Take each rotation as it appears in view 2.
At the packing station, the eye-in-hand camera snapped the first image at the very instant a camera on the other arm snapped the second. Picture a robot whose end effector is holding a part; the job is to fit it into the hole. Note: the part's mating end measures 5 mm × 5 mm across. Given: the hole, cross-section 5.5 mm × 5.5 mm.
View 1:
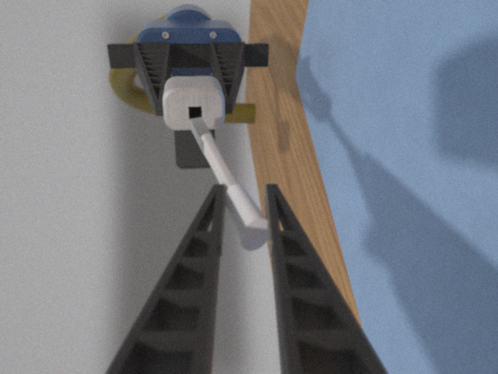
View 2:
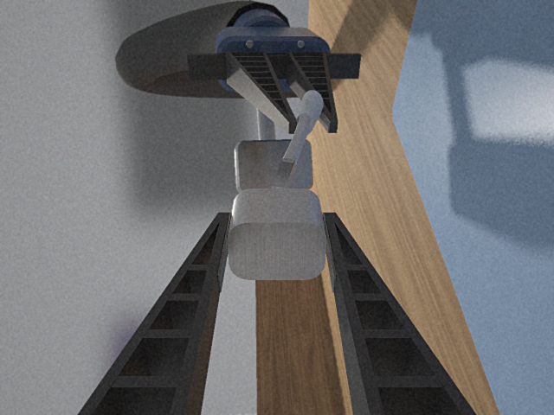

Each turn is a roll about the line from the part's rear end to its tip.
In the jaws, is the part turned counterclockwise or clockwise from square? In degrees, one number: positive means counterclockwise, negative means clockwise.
3
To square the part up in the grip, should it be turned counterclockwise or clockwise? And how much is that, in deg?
3° clockwise
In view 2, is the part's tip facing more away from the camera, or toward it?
toward
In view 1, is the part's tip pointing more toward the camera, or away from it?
away
